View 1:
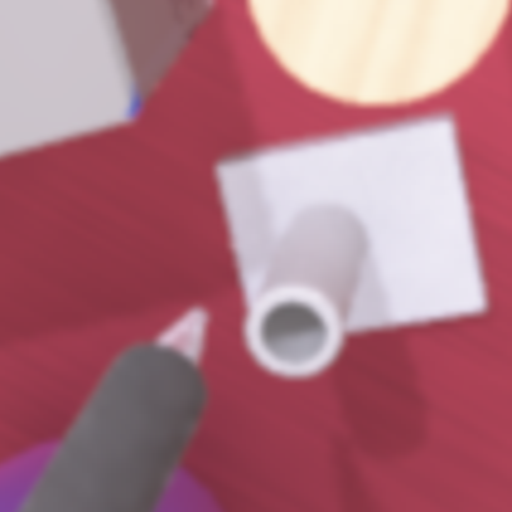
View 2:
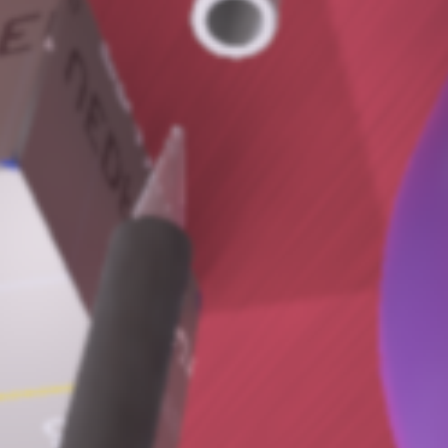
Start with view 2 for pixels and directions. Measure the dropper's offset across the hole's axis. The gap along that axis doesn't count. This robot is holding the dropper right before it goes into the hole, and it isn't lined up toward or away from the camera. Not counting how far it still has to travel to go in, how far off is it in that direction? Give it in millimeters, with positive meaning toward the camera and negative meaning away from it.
-10 mm
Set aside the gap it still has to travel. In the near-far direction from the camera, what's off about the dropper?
It's too far from the camera.
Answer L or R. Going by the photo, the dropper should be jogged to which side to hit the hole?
R
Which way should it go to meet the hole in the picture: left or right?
Right
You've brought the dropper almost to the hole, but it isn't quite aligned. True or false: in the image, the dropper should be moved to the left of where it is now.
False
